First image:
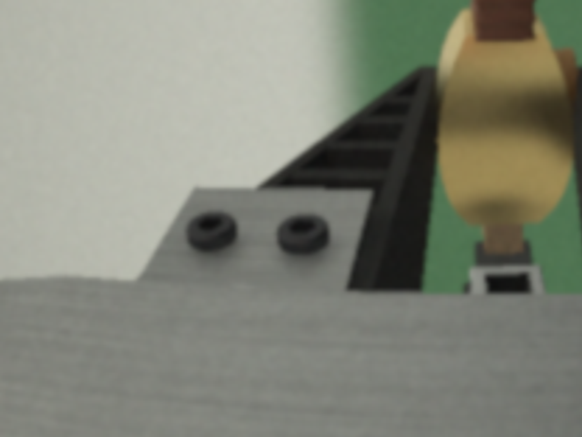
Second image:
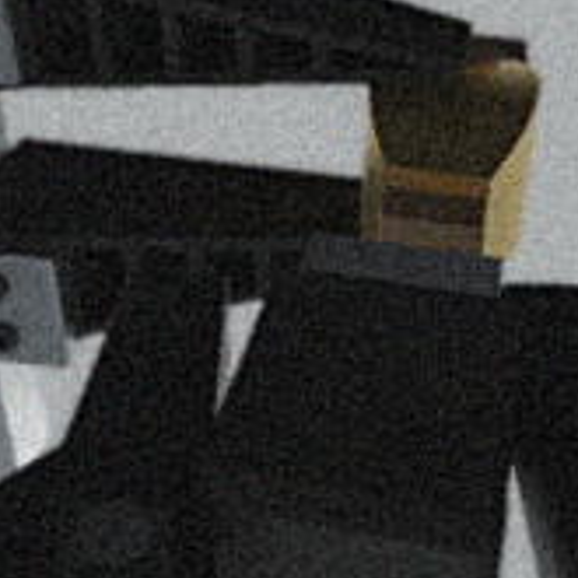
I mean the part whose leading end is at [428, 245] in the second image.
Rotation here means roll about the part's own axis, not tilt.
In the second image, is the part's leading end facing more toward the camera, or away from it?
Toward
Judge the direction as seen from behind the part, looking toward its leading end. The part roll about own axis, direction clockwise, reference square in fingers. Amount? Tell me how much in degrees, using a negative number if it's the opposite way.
-5
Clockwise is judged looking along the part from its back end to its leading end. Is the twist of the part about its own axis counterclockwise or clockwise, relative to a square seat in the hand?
Counterclockwise
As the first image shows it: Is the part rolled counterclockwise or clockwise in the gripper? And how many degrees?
5° counterclockwise
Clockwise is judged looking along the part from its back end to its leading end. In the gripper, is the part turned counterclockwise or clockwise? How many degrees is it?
5° counterclockwise
